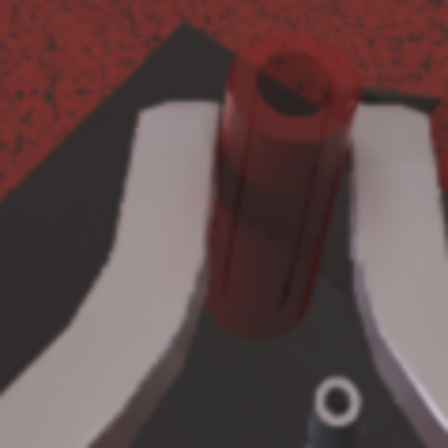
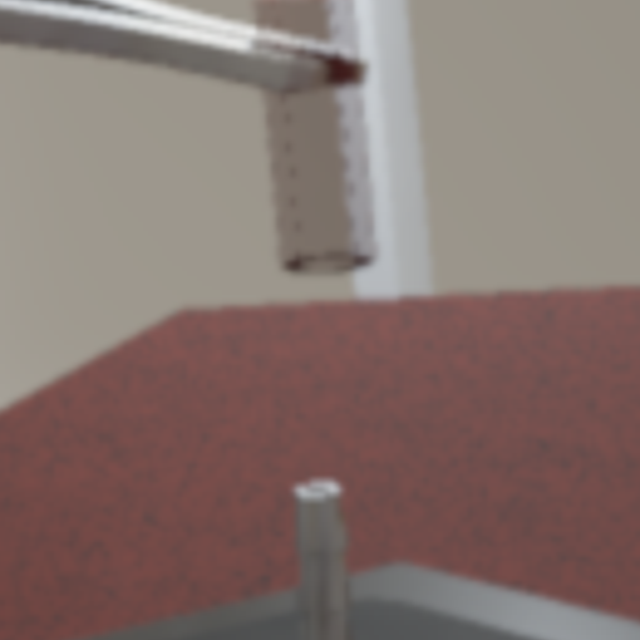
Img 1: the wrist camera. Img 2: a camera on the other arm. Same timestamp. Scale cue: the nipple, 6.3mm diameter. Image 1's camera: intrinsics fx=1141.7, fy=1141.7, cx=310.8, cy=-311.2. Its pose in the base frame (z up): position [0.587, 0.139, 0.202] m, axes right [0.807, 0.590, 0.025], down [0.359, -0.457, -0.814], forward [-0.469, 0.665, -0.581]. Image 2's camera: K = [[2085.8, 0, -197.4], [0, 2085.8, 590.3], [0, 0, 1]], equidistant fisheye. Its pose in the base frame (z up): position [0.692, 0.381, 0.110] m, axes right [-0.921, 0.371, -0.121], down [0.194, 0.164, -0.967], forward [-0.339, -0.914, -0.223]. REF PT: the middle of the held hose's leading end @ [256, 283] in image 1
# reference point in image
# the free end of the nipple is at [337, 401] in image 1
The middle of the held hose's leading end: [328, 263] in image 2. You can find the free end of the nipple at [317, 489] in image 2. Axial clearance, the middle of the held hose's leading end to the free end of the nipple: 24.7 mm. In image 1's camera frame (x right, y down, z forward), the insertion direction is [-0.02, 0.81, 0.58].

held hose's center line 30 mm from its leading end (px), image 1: [293, 92]
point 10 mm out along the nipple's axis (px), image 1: [341, 359]
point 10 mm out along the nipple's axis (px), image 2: [311, 402]
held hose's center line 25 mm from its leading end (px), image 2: [308, 48]
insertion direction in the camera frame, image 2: [0.12, 0.97, 0.22]
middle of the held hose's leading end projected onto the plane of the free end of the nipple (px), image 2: [344, 473]
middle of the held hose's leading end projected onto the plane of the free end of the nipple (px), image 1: [257, 396]

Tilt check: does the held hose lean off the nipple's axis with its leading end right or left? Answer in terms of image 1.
left

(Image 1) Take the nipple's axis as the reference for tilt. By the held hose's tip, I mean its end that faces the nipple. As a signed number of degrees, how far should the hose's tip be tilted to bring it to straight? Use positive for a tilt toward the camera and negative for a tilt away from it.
-3°

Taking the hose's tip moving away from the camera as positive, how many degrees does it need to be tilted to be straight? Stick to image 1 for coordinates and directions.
3°

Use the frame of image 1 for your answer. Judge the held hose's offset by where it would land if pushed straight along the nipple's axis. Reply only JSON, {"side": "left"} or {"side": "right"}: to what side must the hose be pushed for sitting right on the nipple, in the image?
{"side": "right"}

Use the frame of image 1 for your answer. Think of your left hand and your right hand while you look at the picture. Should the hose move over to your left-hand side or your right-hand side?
It should move over to the right-hand side.
